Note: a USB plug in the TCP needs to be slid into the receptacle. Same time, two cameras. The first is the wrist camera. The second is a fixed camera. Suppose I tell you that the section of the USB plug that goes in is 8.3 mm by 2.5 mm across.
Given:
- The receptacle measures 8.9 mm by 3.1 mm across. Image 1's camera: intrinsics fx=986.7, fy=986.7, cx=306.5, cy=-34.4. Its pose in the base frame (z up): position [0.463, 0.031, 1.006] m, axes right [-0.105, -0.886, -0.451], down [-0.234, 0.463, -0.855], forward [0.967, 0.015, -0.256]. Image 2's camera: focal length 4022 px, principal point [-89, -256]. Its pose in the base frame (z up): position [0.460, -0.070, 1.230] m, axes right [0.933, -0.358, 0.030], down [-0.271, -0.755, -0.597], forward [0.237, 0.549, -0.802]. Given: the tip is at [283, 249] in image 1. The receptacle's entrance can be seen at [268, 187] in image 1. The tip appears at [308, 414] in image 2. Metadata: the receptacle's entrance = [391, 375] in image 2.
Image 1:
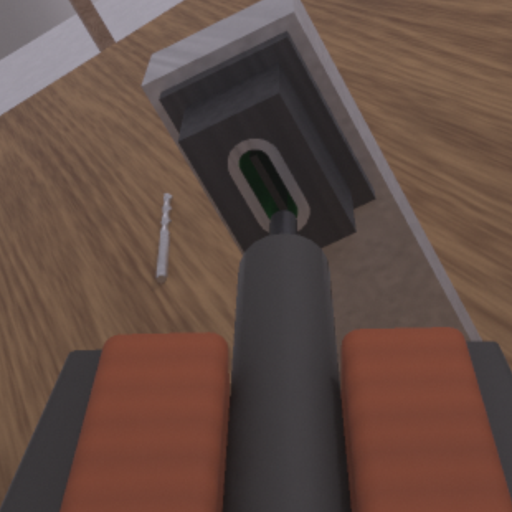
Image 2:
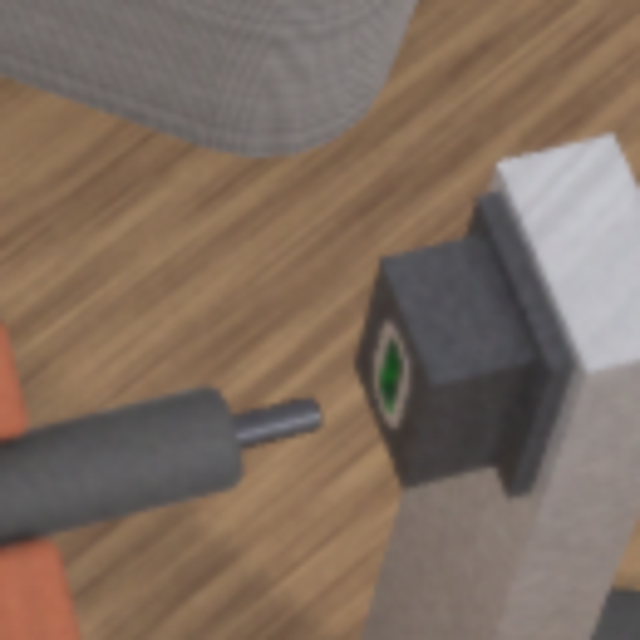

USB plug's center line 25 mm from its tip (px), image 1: [286, 454]
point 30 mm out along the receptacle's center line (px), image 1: [265, 405]
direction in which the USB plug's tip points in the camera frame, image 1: [-0.03, -0.27, 0.96]
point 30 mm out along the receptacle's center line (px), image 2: [3, 472]
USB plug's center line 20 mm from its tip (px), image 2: [52, 478]
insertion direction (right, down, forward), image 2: [0.96, -0.21, 0.19]
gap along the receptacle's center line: 6.1 mm
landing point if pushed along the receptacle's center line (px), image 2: [385, 394]
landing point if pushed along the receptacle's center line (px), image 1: [283, 215]
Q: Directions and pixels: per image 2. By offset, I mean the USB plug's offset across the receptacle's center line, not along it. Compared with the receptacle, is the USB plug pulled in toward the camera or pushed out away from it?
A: Pushed out
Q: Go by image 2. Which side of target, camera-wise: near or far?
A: Far.
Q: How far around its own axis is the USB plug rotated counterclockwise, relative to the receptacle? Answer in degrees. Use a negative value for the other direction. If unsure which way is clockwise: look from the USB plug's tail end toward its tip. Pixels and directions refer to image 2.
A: -27
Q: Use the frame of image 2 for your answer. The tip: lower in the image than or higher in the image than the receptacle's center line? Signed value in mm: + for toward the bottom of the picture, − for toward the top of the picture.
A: 1.3
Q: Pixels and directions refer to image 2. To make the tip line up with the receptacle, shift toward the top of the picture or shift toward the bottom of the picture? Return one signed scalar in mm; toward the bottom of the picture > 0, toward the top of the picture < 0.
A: -1.3
